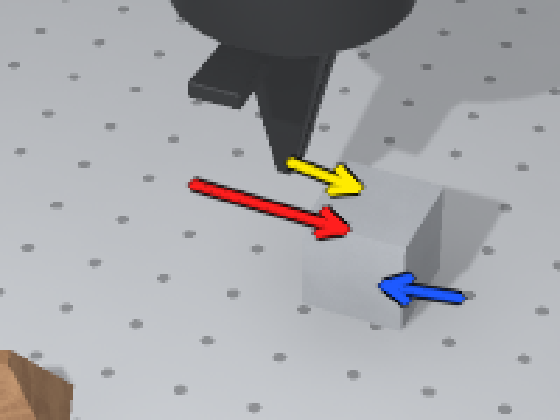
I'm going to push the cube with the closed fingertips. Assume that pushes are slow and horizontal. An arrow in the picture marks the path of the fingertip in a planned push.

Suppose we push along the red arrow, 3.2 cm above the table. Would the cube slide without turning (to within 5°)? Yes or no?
No
